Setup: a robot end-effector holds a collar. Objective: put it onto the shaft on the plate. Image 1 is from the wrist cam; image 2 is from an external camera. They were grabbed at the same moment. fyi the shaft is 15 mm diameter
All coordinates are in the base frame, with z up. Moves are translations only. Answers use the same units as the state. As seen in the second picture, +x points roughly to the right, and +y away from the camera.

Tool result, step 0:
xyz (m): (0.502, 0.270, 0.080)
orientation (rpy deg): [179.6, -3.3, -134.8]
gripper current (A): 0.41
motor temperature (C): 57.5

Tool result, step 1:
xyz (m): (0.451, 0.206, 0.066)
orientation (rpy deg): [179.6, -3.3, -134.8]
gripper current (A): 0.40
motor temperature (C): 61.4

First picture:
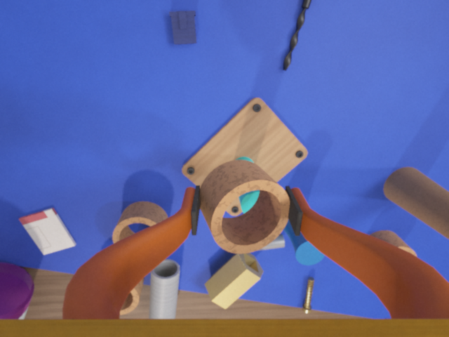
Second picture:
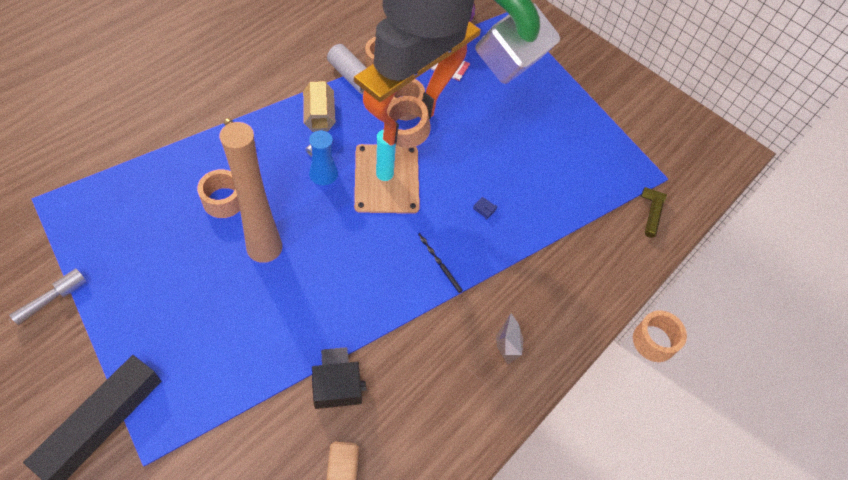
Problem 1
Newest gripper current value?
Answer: 0.40 A
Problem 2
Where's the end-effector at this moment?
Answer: (0.451, 0.206, 0.066)
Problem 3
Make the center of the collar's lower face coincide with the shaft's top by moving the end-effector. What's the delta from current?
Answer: (-0.017, 0.000, -0.010)
